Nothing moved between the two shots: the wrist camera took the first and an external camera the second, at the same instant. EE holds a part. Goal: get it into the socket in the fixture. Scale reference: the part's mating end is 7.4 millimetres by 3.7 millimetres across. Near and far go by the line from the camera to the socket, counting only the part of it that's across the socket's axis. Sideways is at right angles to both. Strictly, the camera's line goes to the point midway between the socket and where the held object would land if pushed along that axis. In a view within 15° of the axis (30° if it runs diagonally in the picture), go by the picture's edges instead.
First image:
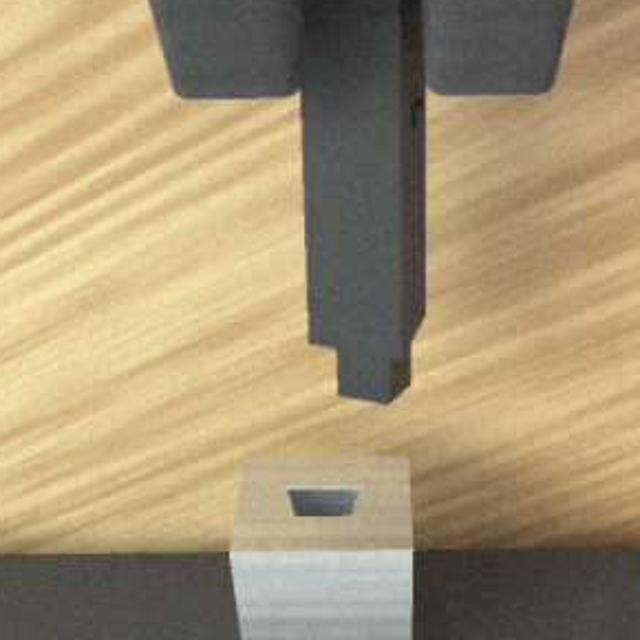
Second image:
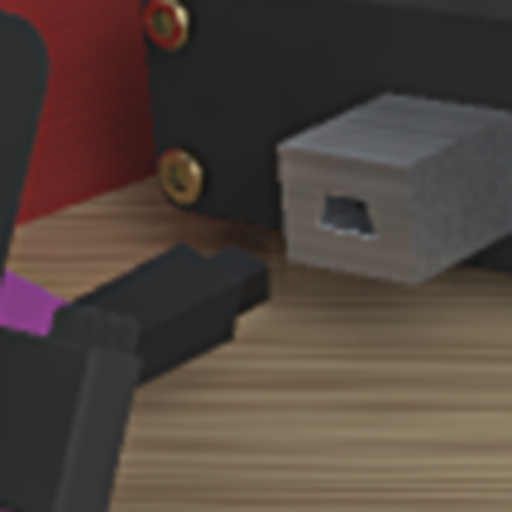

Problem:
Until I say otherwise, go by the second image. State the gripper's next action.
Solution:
Roll the part 18° counterclockwise, as seen from its rear end. Move the part 6 mm closer to the camera. Then guide it straight in.
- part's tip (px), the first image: [369, 390]
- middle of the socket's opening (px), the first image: [323, 501]
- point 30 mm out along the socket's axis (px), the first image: [309, 236]
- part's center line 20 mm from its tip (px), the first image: [366, 201]
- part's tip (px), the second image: [248, 269]
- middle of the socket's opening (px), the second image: [345, 214]
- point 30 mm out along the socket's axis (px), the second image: [169, 305]
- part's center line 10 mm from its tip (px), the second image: [189, 300]
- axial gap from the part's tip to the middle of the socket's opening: 12 mm
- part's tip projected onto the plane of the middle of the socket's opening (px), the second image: [313, 235]
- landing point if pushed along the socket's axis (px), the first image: [370, 478]
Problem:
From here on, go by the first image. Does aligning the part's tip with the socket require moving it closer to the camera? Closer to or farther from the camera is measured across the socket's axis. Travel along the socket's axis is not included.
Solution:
yes
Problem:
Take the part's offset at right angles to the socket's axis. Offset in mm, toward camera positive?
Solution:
-3 mm
